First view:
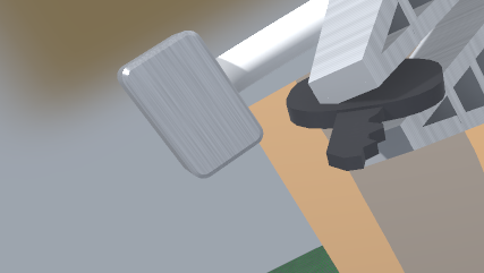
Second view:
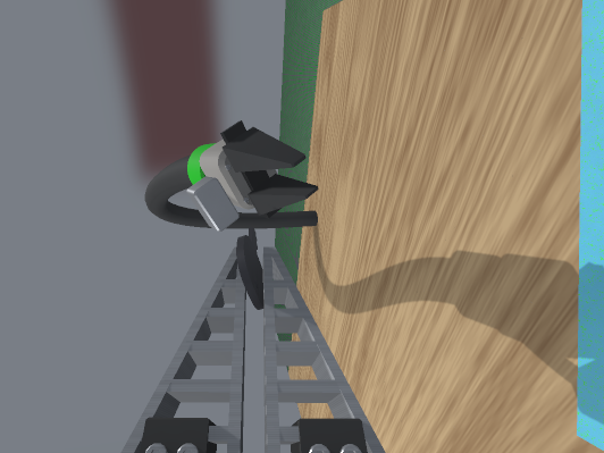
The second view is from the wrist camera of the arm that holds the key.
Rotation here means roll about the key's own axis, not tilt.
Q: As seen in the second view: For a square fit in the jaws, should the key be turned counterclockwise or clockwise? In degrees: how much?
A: 20° clockwise
